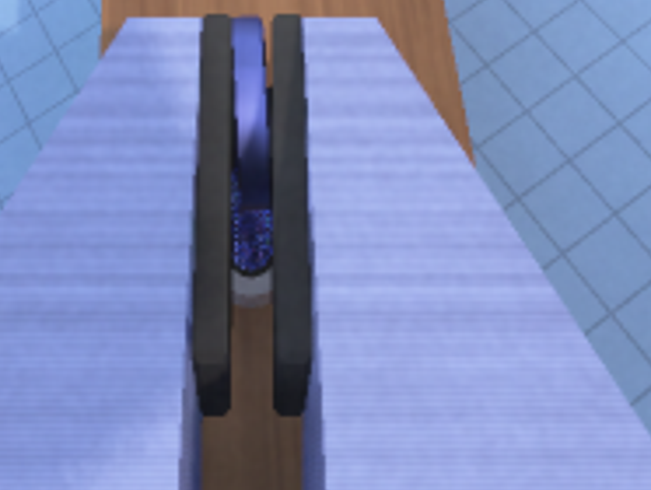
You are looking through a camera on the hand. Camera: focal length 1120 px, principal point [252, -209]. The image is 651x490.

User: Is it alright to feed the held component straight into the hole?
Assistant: Yes. It's lined up and straight, so slide it straight in.
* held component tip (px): [251, 251]
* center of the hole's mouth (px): [251, 252]
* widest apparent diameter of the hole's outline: 50 px
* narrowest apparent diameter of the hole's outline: 48 px
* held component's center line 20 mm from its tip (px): [251, 170]
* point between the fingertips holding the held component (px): [252, 58]
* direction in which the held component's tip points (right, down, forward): [0.00, 0.66, 0.76]
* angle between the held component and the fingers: 90 deg
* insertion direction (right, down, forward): [0.00, 0.66, 0.75]
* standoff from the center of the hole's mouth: 0.2 mm
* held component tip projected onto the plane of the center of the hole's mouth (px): [251, 251]
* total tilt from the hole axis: 0 deg
